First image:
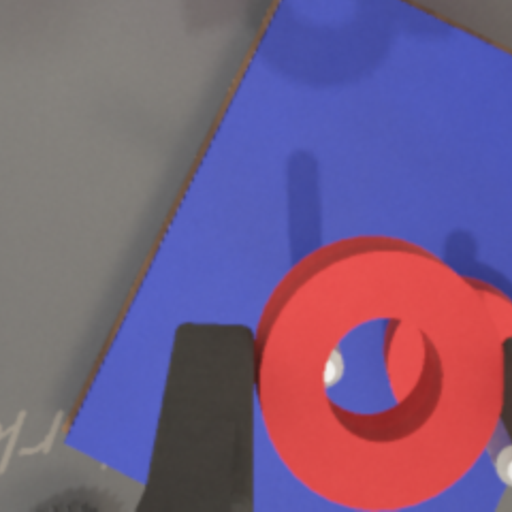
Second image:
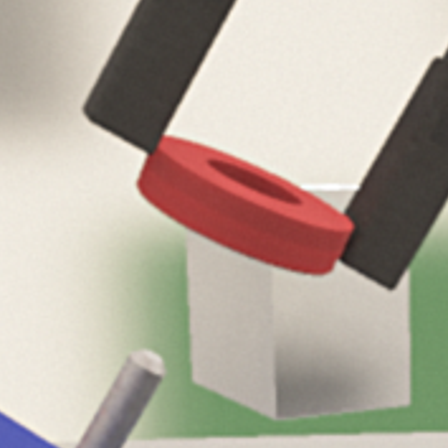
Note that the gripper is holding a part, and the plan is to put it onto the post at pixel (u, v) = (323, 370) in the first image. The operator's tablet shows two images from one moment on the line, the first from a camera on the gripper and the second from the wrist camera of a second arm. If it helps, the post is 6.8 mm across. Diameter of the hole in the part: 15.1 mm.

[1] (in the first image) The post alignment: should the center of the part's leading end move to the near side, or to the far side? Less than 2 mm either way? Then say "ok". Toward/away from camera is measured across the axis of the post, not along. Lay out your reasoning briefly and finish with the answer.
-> The first image: leading end at (368, 354), post at (323, 370)
The second image: leading end at (235, 227), post at (152, 355)
Let g be the gap along the axis, d the offset away from the first image's camera, and s the offset to the right in the first image
s ≈ 7.0 mm
In the first image it looks -1.0 mm out along the axis: 0.43 g + 0.9 d - 0.05 s = -1.0
In the second image it looks 22.3 mm out along the axis: 0.97 g + 0.22 d - 0.13 s = 22.3
Solving: g = 27.0 mm, d = -13.6 mm
=> Far side
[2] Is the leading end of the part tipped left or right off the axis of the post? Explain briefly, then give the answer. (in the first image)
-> Leading end at (368, 354)
10 mm back along its center line: (391, 390)
If it were straight, that would be at (380, 392)
The difference has a component of 11.4 px right
At about 8.29 px/mm, that's 11.4 / 8.29 = 1.4 mm
Its back end leans asin(1.4 / 10) = 8° that way, so its leading end points left
=> Left
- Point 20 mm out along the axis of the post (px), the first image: (334, 438)
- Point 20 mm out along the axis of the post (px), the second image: (213, 251)
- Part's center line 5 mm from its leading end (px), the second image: (248, 195)
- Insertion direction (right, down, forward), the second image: [-0.52, 0.83, 0.22]
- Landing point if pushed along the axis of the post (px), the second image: (144, 382)
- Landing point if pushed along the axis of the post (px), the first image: (346, 279)
